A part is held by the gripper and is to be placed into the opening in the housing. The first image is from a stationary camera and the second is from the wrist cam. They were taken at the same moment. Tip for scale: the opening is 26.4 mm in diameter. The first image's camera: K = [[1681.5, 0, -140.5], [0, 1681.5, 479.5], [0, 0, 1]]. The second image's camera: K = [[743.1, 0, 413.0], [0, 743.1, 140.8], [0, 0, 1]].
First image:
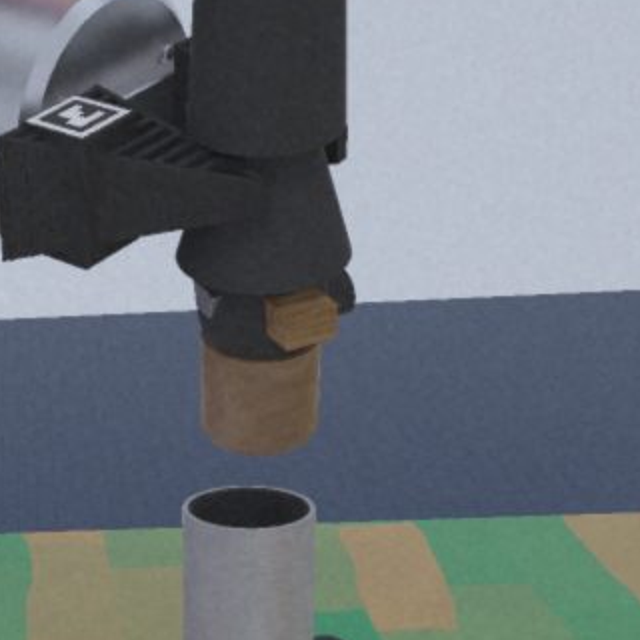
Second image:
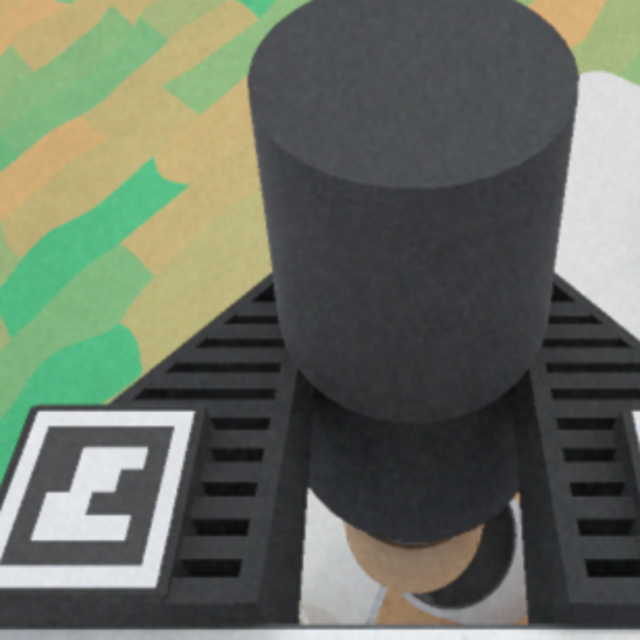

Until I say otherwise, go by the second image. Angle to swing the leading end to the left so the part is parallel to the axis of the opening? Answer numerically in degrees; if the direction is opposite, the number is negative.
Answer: -12.5

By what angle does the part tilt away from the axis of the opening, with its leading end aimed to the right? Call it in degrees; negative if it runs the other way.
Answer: -12.5

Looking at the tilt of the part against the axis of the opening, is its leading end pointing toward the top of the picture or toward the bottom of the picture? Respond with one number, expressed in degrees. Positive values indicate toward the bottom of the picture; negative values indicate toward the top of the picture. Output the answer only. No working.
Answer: 10.3

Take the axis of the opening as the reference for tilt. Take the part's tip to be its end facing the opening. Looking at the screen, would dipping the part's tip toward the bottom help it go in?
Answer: No

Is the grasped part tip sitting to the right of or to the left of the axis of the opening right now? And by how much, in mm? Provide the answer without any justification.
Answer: 4 mm left

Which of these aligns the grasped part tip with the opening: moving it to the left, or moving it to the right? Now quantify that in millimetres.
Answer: 4 mm right

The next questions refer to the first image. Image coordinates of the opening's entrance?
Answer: (248, 507)

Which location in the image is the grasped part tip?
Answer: (258, 424)

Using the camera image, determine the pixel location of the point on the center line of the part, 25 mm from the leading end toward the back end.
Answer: (260, 331)

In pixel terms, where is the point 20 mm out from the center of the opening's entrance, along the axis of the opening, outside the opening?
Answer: (249, 425)

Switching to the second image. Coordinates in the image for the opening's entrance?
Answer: (450, 532)

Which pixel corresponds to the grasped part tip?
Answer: (413, 517)

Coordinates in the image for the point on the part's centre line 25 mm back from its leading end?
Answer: (413, 463)

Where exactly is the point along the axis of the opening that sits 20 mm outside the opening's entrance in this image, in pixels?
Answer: (431, 516)

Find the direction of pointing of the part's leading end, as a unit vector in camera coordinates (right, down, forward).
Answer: [0.00, 0.72, 0.70]

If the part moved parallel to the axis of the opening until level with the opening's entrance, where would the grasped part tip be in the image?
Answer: (433, 532)

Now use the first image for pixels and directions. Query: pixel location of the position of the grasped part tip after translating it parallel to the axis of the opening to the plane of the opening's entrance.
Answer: (257, 503)

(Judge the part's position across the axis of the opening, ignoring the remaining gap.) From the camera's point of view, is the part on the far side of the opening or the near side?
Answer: The far side
